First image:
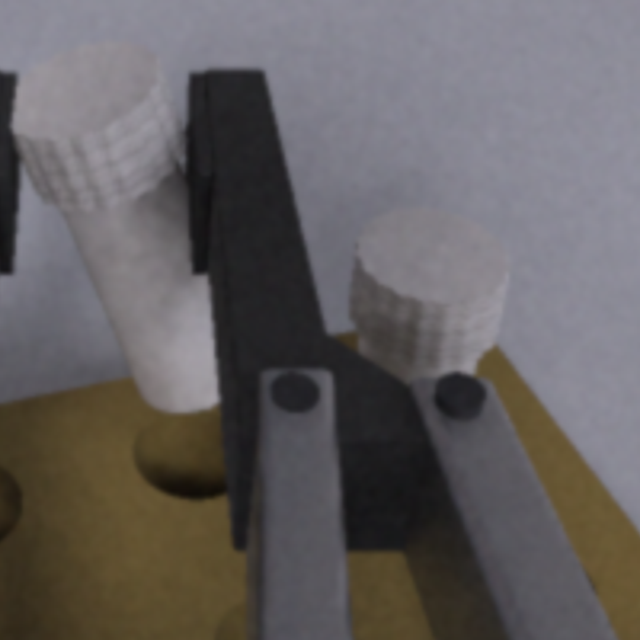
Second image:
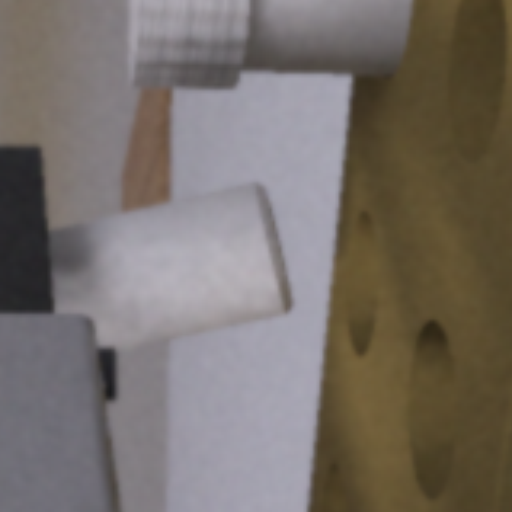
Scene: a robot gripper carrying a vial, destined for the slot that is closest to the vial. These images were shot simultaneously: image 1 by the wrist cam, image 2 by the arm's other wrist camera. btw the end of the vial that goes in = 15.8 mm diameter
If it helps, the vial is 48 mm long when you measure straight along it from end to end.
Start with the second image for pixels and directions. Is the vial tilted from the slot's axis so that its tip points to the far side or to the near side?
near side

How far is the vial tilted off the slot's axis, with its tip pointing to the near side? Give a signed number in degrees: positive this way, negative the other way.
11

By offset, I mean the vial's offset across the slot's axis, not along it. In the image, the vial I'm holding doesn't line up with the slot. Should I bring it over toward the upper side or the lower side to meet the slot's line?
lower

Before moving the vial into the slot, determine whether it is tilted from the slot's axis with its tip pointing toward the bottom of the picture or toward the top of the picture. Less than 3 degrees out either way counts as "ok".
up

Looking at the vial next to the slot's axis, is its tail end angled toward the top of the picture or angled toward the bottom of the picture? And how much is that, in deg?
down, 15 degrees

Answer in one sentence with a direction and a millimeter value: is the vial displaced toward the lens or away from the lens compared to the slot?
It is displaced 4.9 mm away from the lens.

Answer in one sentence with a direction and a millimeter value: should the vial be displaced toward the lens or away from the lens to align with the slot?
It should be displaced 4.9 mm toward the lens.
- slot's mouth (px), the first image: [193, 452]
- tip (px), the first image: [195, 373]
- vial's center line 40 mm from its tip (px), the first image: [102, 142]
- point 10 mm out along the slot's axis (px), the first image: [195, 398]
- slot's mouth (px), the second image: [361, 283]
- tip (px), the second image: [279, 246]
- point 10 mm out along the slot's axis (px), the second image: [271, 280]
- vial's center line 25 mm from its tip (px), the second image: [71, 292]
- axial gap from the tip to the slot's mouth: 8.5 mm
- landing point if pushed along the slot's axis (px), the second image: [353, 248]
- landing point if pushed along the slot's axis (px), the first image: [193, 418]

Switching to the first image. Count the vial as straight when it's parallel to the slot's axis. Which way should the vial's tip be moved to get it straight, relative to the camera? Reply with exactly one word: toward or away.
toward

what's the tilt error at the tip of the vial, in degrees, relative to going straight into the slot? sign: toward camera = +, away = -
-2°
